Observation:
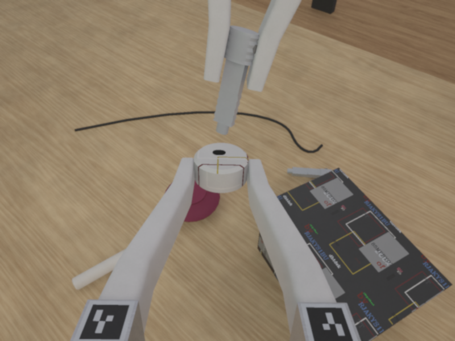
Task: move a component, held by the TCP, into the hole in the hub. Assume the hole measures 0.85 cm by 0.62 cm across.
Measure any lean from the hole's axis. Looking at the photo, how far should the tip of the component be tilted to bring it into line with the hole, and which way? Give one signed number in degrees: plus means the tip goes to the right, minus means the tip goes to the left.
10°
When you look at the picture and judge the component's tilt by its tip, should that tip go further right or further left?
The tip should go further right.
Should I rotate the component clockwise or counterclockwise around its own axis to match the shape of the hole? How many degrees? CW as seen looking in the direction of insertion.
Can't tell exactly from this view: probably between 3 deg clockwise and 33 deg counterclockwise. A closer look or another angle would help.
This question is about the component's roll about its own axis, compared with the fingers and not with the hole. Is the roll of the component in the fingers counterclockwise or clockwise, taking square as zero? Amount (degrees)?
Can't tell exactly from this view: somewhere between 30 deg clockwise and 6 deg counterclockwise. A closer look or another angle would help.
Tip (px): (221, 132)
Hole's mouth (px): (219, 152)
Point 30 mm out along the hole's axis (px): (219, 108)
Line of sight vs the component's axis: 62 deg
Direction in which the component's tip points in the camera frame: [-0.20, 0.80, 0.57]
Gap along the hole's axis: 14 mm
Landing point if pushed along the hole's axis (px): (221, 151)
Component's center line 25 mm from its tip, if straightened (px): (222, 92)
